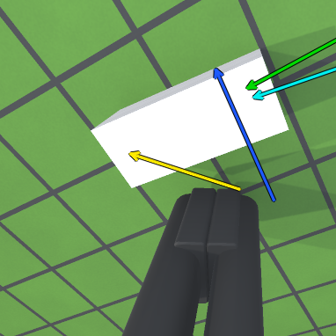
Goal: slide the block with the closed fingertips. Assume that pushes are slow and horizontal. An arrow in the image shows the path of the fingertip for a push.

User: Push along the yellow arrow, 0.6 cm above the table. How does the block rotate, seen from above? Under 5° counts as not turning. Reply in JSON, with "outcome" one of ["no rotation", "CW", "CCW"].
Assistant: {"outcome": "CW"}

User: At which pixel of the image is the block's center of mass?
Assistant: [195, 118]
